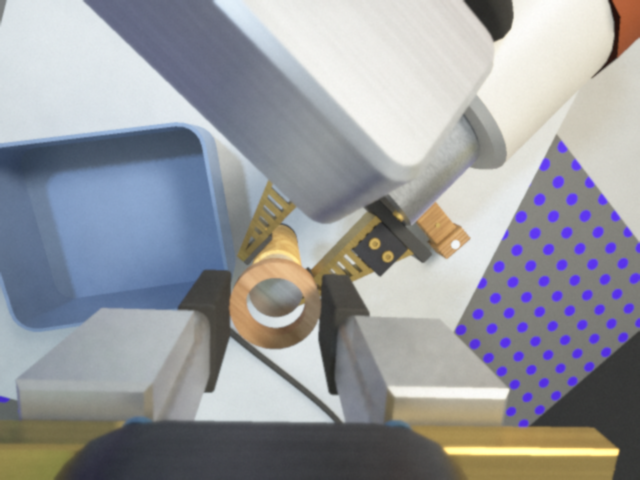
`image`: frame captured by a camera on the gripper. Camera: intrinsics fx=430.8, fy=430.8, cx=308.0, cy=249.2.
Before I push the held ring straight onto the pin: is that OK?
Yes. It's lined up and straight, so push it straight on.
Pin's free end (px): (276, 292)
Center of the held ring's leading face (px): (275, 300)
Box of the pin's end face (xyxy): [249, 266, 302, 317]
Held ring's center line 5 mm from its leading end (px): (275, 304)
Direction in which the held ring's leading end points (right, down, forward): [-0.06, -0.21, 0.98]
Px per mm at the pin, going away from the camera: 2.7
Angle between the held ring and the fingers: 0 deg
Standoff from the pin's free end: 9.0 mm
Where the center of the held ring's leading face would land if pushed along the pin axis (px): (276, 291)
